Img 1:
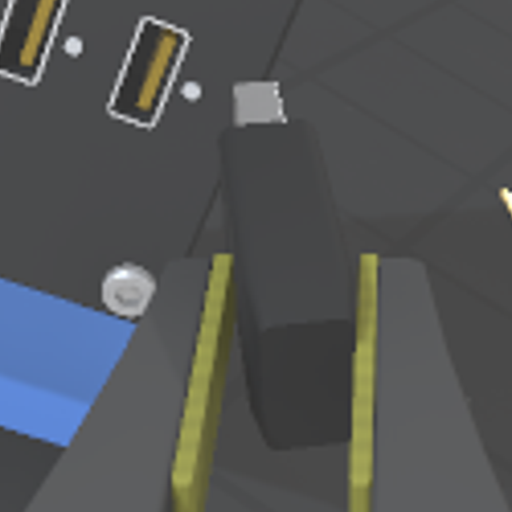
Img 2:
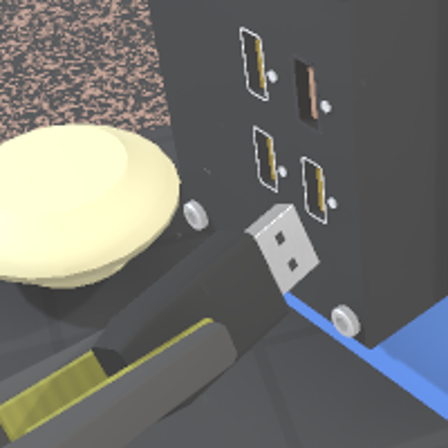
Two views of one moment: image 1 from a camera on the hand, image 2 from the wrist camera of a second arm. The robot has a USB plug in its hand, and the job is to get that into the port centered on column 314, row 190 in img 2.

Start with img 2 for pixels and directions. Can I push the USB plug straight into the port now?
Not yet. Tilt the USB plug's tail end 7° up in the image and 7° away from the camera, pivoting on its leading end. Roll it 24° clockwise, as seen from its tail end. Move the USB plug 5.0 mm up in the image and 12.3 mm away from the camera. Then guide it straight in.
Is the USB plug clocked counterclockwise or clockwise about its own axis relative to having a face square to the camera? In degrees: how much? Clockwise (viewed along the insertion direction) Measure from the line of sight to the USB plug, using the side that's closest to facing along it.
27° clockwise
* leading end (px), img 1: (257, 129)
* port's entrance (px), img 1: (148, 73)
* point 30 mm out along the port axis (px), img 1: (115, 200)
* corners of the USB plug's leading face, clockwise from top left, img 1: (233, 82), (275, 79), (280, 174), (239, 178)
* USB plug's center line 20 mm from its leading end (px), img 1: (278, 234)
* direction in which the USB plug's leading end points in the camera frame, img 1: [-0.18, -0.59, 0.79]
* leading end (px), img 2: (298, 233)
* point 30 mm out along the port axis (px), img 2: (189, 267)
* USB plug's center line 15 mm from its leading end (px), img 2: (242, 281)
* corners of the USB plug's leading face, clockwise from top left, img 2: (276, 203), (293, 203), (320, 262), (303, 261)
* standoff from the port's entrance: 14.2 mm
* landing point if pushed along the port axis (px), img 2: (357, 196)
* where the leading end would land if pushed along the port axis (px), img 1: (263, 74)
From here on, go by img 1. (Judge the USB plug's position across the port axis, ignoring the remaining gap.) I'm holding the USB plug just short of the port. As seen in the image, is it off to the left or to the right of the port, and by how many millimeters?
To the right, 13.0 mm
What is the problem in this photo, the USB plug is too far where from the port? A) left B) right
B
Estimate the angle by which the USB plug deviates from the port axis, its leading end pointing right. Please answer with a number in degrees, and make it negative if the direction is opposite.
-10
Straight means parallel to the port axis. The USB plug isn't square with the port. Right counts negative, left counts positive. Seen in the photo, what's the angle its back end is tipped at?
-10°
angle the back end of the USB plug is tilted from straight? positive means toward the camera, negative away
-3°
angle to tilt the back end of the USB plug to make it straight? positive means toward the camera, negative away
+3°
